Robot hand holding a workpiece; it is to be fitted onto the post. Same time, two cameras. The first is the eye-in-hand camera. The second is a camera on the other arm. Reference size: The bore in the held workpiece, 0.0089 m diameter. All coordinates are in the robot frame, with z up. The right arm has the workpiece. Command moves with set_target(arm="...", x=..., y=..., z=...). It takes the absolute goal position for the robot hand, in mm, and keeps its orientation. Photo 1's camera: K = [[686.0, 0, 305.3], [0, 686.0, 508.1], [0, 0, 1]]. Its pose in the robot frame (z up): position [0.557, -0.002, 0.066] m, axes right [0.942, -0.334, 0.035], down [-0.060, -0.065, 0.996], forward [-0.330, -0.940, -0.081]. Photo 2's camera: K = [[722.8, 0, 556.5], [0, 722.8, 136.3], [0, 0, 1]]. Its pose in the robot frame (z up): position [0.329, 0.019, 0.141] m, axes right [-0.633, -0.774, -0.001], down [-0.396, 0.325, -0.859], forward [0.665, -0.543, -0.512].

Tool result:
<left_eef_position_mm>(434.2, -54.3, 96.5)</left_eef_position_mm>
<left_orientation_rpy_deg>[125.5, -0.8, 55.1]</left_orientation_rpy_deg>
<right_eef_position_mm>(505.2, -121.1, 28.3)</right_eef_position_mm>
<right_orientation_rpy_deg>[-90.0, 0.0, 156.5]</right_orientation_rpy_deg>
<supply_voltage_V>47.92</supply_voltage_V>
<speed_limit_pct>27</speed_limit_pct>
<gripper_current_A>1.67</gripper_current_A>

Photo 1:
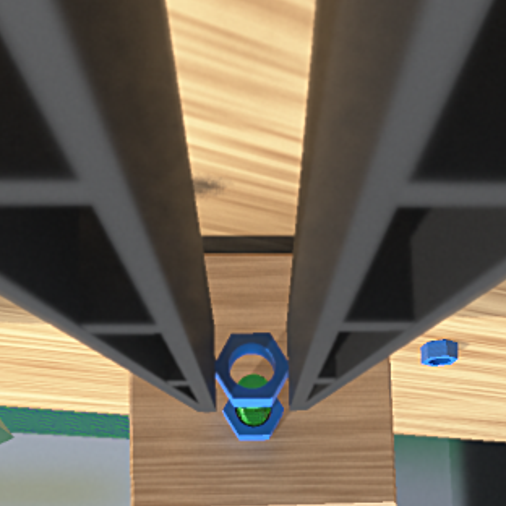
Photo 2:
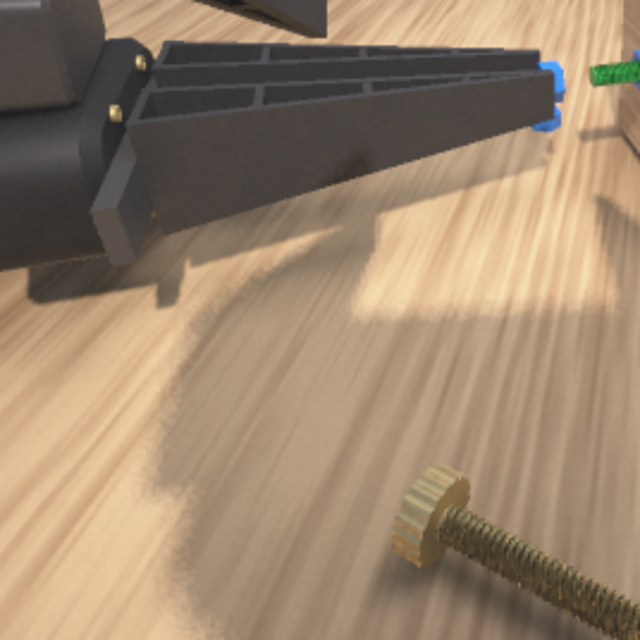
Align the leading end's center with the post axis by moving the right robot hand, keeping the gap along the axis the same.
set_target(arm="right", x=505.4, y=-121.2, z=28.4)
